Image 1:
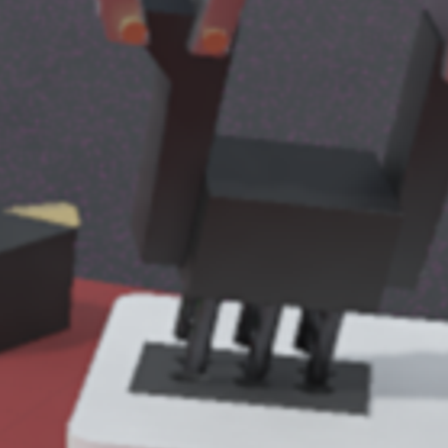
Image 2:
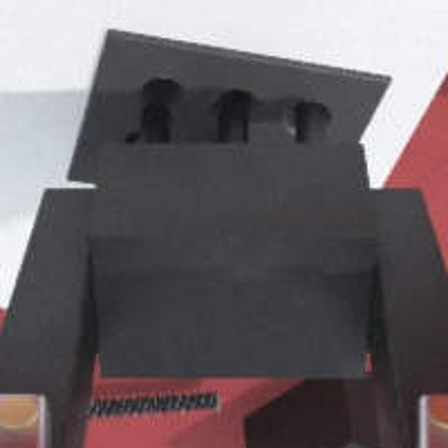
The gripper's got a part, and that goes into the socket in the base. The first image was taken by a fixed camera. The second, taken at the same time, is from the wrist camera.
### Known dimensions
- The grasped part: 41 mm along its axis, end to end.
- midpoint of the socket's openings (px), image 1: [253, 374]
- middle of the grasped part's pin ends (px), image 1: [249, 358]
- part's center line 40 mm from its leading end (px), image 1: [293, 175]
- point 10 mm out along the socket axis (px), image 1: [257, 324]
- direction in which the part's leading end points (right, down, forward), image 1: [-0.19, 0.86, 0.47]
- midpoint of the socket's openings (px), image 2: [224, 133]
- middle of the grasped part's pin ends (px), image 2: [232, 147]
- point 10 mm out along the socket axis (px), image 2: [229, 180]
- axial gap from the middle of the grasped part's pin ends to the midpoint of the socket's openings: 3.2 mm
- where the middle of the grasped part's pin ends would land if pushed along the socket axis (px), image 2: [231, 132]
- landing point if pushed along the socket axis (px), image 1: [247, 374]
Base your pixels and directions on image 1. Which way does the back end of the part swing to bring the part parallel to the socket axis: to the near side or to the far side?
far side
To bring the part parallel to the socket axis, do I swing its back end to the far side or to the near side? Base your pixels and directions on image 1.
far side
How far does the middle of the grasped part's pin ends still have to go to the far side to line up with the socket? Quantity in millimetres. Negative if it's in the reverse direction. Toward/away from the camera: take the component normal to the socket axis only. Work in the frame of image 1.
+0.5
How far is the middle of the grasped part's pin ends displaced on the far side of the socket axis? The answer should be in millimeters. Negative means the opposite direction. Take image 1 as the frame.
-0.5
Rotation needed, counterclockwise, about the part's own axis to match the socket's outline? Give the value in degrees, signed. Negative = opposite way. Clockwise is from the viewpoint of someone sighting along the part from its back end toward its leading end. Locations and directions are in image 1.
-16
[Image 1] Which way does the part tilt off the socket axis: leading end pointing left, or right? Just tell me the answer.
left
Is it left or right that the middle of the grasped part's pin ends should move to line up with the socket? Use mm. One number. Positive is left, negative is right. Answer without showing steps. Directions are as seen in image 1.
-1.0
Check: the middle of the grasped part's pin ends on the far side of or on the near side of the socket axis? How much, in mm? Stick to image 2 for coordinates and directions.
near side, 0.1 mm
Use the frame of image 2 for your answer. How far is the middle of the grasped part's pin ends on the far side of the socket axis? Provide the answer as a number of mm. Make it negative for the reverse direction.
-0.1
